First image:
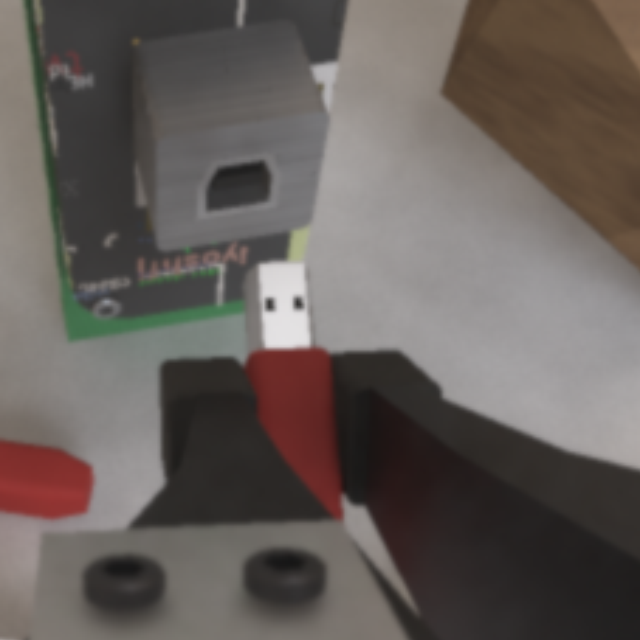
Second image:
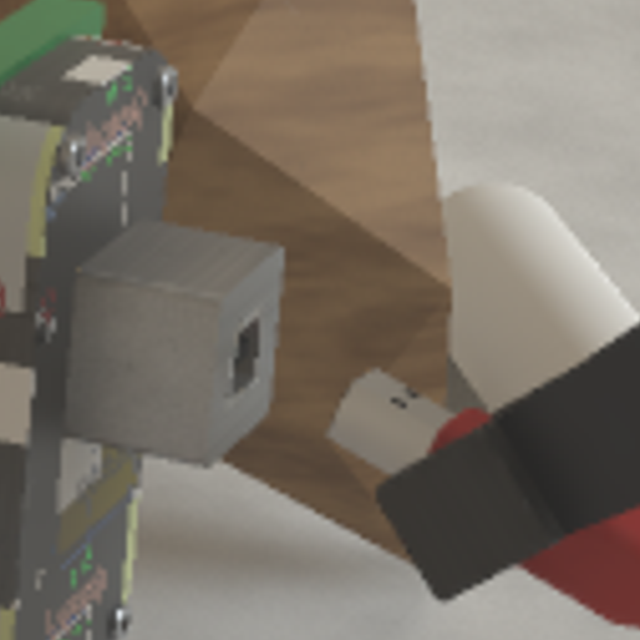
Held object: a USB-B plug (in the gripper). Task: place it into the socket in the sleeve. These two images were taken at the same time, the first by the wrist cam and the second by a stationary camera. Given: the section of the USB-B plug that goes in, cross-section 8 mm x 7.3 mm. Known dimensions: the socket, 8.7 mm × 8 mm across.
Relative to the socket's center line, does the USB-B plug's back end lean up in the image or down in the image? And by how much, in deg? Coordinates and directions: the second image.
Down, 19°

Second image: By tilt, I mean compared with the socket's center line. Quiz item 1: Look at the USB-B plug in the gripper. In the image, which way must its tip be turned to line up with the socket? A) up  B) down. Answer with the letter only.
B

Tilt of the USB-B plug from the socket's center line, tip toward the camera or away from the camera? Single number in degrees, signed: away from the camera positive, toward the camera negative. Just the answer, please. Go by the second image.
1

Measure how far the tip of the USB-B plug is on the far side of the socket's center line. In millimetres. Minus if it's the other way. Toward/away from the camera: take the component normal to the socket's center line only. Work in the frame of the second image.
4

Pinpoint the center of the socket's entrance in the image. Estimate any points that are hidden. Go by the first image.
(239, 185)

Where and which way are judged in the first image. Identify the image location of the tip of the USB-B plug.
(277, 272)

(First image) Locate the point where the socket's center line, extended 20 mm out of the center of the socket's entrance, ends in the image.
(275, 304)

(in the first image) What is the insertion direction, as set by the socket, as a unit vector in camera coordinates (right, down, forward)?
[-0.16, -0.86, 0.48]

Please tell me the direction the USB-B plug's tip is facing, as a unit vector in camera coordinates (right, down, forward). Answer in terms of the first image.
[-0.04, -0.98, 0.20]

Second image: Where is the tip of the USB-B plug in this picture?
(351, 399)

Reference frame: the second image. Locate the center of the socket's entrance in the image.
(245, 356)

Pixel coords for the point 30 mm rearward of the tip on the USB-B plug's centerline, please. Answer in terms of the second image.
(575, 533)

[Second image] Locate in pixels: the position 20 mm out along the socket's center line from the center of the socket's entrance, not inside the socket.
(413, 391)

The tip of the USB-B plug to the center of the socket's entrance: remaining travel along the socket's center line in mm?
12 mm

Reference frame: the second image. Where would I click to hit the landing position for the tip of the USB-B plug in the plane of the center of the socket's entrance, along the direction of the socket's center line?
(250, 378)

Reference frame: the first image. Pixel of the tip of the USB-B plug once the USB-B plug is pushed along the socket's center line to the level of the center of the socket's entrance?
(254, 201)

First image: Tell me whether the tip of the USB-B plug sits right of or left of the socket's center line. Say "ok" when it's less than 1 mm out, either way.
Right
